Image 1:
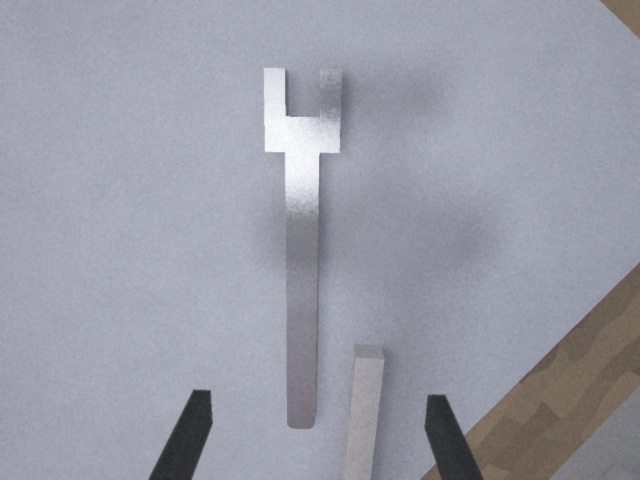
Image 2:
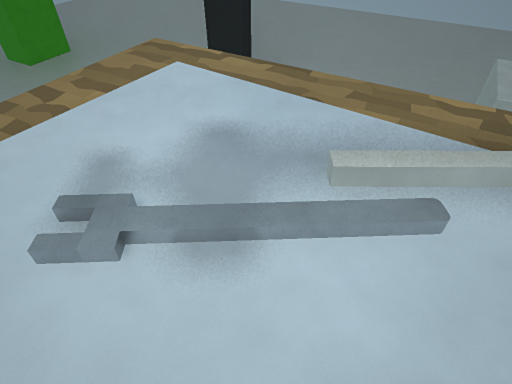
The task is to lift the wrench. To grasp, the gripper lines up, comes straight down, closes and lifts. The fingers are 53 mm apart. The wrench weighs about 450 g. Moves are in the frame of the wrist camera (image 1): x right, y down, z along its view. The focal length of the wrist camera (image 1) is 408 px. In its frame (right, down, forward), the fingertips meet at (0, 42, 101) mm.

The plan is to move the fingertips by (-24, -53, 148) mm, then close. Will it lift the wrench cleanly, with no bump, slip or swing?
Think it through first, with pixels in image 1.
Open fingertips: (237, 221) and (323, 222)
Their height above the table: 6 mm
Way in: clear.
The fingers overlap it by 6 mm from their tips.
Width at the pads: 19 mm
Once gripped, the pads press on it about 5° from head-on.
Weight: about 450 g
Center of mass: (302, 251), 18 mm horizontally from the middle of where it's gripped
The pads can hold that.
Answer: Yes.

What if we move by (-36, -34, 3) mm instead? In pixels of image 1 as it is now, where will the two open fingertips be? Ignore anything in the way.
(73, 270) and (280, 274)

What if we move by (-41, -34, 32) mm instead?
(112, 261) and (275, 264)

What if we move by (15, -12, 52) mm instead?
(287, 318) and (428, 320)

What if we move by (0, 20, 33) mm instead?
(238, 426) and (399, 429)

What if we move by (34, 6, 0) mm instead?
(347, 431) and (561, 436)
